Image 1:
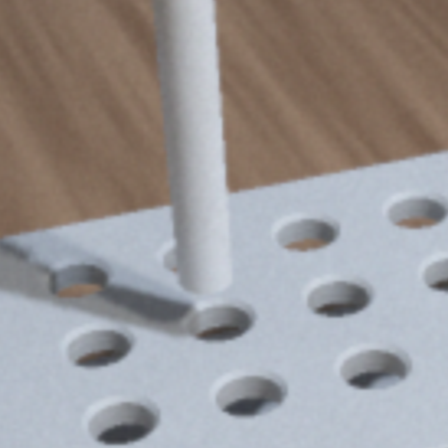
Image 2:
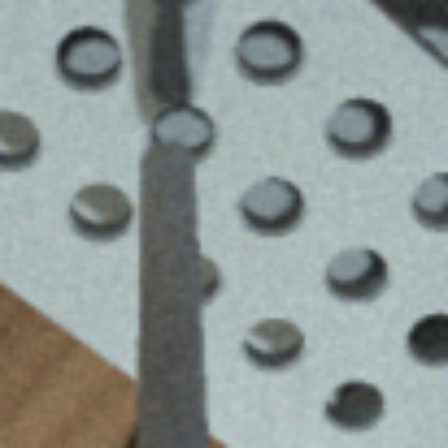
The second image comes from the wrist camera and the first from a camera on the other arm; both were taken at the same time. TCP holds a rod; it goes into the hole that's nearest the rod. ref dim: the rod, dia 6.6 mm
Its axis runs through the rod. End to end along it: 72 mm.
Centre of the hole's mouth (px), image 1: (219, 319)
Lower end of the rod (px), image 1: (205, 278)
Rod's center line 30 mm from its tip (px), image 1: (187, 53)
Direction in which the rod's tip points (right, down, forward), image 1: [0.04, 0.77, 0.64]
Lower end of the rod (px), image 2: (167, 163)
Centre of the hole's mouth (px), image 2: (182, 134)
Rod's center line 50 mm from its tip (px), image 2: (172, 433)
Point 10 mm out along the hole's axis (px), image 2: (182, 175)
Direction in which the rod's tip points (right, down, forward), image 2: [-0.01, -0.53, 0.85]
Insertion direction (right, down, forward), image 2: [0.01, -0.52, 0.85]
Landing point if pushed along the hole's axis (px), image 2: (168, 134)
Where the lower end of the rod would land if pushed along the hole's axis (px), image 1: (210, 326)
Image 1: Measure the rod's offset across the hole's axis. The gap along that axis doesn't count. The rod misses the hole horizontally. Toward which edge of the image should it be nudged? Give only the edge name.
right
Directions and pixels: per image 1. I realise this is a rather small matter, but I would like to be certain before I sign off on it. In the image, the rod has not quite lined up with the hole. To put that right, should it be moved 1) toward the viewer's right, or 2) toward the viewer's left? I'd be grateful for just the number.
1
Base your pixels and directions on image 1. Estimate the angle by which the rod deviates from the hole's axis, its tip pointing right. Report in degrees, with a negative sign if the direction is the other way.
-1.4
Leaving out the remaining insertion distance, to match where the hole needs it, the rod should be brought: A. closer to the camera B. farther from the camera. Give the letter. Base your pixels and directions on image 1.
B
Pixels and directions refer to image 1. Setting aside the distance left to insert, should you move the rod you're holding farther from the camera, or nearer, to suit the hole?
Farther
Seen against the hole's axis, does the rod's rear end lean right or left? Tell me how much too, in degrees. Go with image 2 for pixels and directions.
Right, 1.3°
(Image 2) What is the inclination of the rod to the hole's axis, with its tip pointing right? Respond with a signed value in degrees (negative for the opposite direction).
-1.3
